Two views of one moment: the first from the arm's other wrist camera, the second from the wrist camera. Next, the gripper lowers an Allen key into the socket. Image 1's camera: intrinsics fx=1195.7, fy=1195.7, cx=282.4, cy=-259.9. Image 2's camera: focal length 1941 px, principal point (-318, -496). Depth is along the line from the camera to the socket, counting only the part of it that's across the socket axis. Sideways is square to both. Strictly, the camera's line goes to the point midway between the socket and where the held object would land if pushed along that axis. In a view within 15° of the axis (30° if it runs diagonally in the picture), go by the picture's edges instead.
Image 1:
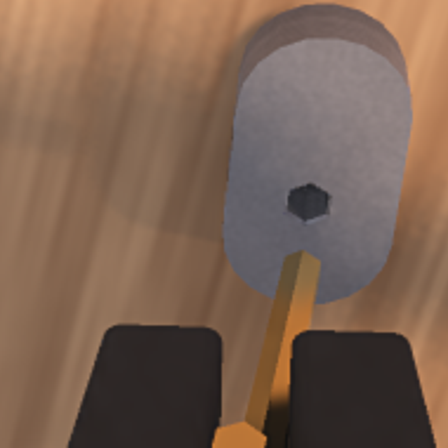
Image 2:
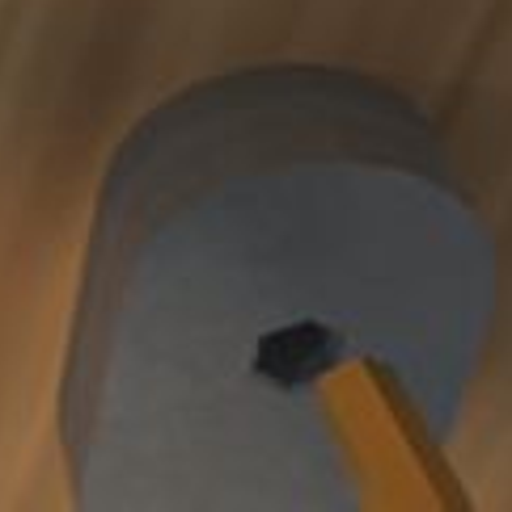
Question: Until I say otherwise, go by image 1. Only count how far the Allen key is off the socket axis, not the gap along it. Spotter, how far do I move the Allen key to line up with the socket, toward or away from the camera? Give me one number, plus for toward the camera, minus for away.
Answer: +3.5 mm
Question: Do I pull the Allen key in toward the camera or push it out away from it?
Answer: Pull it in toward the camera, 3.5 mm.
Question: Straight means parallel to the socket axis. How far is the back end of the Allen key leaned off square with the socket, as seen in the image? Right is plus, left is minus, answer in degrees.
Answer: -9°
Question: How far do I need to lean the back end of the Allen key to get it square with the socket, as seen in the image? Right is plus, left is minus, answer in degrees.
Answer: 9°
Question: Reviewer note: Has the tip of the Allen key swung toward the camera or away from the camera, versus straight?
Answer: The tip has swung 3° away from the camera.
